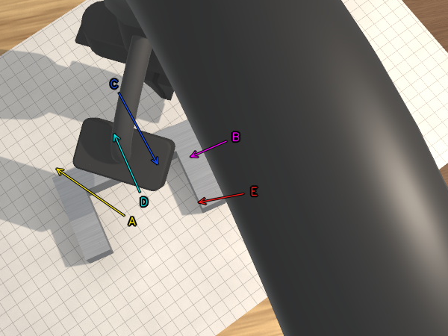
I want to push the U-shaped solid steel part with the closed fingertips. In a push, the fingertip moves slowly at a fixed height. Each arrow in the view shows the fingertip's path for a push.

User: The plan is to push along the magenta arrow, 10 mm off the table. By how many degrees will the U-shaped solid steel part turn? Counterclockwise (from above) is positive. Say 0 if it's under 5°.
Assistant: 0
